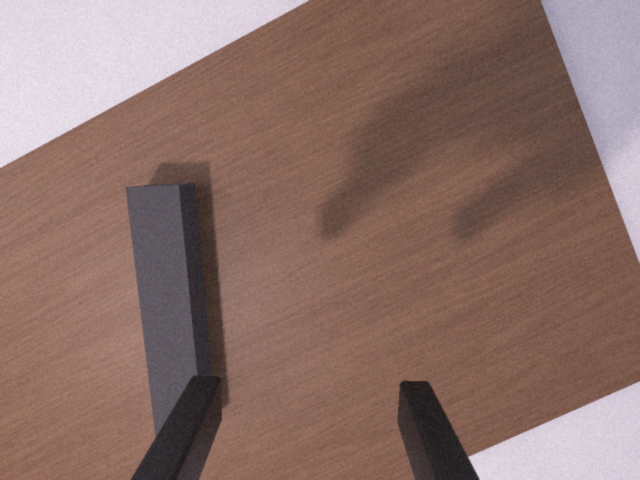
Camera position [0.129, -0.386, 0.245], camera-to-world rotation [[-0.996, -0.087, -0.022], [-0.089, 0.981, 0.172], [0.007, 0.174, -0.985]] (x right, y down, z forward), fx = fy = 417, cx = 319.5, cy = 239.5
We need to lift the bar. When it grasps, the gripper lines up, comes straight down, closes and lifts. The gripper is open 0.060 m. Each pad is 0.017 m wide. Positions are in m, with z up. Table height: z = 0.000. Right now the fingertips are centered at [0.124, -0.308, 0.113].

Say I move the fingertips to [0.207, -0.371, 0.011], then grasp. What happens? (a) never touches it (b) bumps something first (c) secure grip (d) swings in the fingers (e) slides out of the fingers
c
